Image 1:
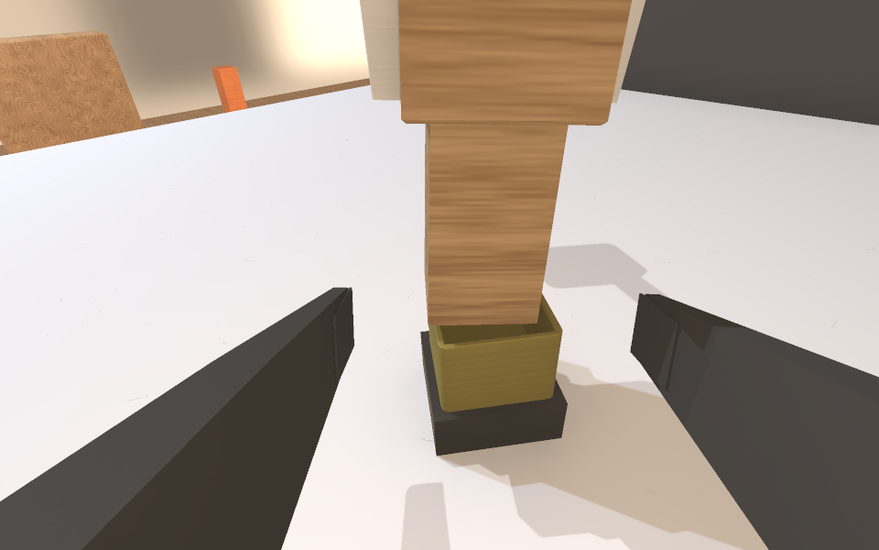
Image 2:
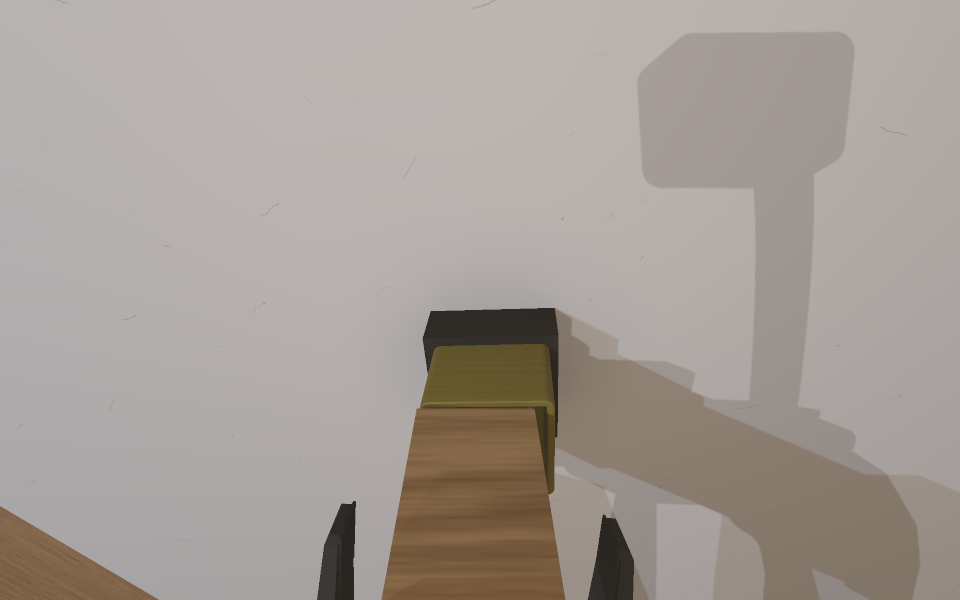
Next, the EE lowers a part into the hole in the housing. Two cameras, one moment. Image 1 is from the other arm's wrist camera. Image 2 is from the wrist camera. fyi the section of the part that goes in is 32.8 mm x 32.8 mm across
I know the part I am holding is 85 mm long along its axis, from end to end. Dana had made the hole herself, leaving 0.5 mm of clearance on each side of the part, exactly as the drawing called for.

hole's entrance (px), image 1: [488, 302]
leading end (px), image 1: [475, 295]
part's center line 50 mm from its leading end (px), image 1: [486, 141]
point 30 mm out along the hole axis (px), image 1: [490, 221]
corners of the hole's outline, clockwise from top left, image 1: [431, 279], [523, 270], [555, 329], [445, 343]
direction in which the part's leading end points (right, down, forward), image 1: [-0.02, 0.87, 0.49]
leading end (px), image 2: [475, 454]
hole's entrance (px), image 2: [489, 452]
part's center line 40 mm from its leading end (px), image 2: [474, 583]
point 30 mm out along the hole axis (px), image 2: [484, 544]
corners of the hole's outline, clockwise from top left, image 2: [427, 409], [547, 407], [547, 491], [439, 491]
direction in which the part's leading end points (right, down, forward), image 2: [-0.01, -0.42, 0.91]
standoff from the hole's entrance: 2.3 mm
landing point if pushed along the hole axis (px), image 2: [476, 448]
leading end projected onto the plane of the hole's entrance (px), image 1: [475, 301]

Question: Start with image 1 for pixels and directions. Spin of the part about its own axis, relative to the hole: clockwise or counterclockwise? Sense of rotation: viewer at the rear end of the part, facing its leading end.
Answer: clockwise

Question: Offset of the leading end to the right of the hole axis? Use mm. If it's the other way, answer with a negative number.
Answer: -4.3

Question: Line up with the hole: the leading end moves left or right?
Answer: right

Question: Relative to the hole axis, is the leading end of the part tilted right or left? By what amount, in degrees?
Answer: left, 2.9°

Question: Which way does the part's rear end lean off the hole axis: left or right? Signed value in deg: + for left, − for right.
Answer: -2.9

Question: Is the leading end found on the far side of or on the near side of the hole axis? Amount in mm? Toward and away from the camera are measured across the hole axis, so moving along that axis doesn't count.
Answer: far side, 0.7 mm

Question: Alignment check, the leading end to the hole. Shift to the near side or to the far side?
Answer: near side

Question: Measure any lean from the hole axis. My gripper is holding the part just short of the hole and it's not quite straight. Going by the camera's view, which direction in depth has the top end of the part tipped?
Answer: Away from the camera

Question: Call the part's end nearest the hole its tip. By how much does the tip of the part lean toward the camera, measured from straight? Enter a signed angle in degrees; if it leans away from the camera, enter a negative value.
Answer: 4.5°

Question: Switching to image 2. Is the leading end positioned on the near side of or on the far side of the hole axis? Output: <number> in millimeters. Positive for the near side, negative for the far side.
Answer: 1.1

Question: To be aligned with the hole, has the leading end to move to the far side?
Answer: yes
